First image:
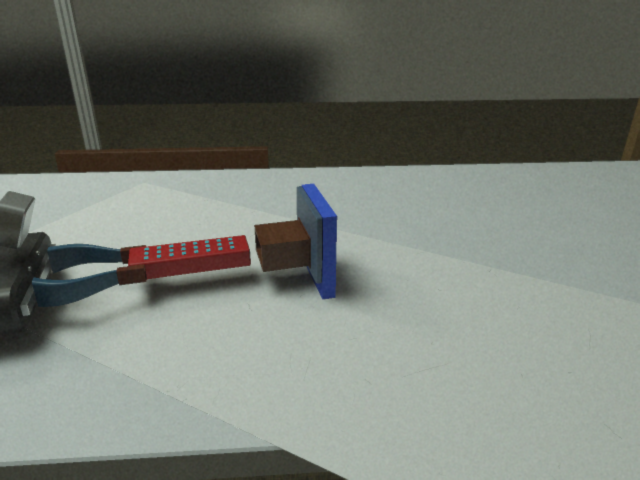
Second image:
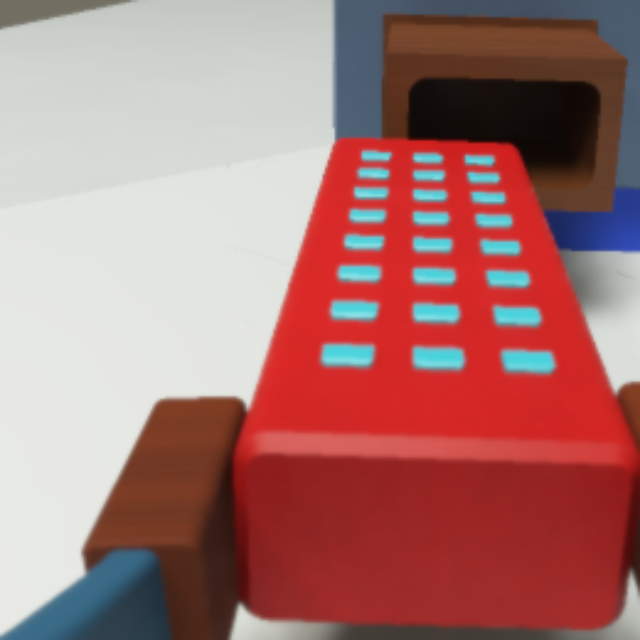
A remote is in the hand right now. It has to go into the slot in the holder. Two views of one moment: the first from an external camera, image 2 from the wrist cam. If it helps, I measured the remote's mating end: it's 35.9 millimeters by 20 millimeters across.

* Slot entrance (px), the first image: (258, 247)
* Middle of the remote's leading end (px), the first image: (248, 249)
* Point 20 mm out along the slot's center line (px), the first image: (238, 250)
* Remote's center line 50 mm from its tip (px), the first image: (199, 255)
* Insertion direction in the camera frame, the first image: [0.96, -0.12, 0.24]
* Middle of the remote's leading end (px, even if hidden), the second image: (424, 190)
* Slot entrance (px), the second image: (502, 134)
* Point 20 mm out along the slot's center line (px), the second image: (511, 158)
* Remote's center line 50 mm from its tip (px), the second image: (427, 279)
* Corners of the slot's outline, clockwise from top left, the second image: (408, 76), (602, 81), (592, 190), (406, 186)
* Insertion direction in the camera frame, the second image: [-0.01, -0.38, 0.92]
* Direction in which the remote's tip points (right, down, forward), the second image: [-0.01, -0.38, 0.92]
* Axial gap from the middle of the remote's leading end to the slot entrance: 8.8 mm
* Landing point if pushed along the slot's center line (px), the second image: (424, 178)
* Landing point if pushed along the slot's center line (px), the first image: (256, 248)

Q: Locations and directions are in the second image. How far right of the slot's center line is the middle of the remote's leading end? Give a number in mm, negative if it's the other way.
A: -15.6

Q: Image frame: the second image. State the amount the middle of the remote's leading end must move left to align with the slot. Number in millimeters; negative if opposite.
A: -15.6

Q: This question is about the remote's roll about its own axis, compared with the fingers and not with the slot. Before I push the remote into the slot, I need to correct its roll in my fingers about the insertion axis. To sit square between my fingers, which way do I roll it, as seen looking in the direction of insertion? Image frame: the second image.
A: Counterclockwise

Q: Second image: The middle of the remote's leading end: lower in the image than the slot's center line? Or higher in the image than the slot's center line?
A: Lower

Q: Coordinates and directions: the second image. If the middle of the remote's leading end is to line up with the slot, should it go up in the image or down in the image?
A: Up

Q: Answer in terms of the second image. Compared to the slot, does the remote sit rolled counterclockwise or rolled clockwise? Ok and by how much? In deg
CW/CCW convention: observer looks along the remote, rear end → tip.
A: Clockwise, 1°

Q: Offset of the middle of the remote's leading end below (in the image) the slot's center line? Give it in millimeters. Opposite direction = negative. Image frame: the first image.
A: 0.7
